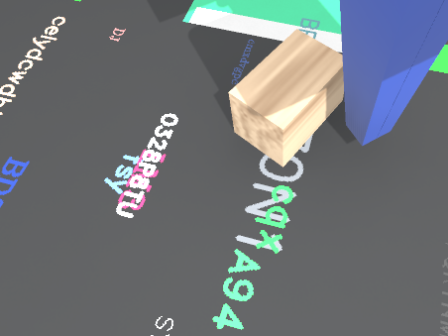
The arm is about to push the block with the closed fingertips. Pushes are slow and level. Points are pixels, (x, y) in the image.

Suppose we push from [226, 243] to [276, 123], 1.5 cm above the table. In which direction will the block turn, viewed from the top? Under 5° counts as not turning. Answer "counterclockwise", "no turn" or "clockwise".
no turn
